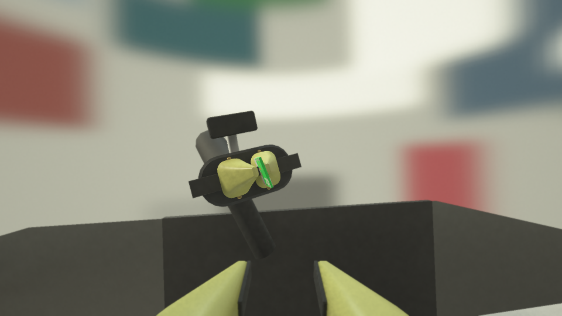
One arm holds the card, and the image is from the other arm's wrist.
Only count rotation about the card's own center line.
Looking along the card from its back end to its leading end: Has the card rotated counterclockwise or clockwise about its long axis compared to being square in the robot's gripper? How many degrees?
clockwise, 9 degrees

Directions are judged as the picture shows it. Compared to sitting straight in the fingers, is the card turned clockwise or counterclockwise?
counterclockwise
